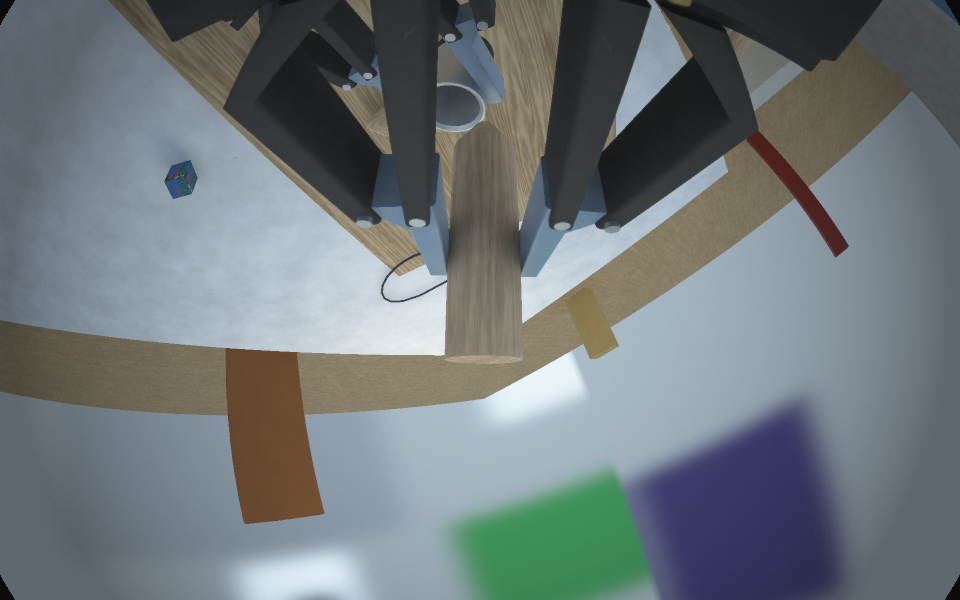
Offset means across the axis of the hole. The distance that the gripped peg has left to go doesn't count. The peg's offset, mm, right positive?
18.5 mm
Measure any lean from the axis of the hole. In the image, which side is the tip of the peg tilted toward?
Left
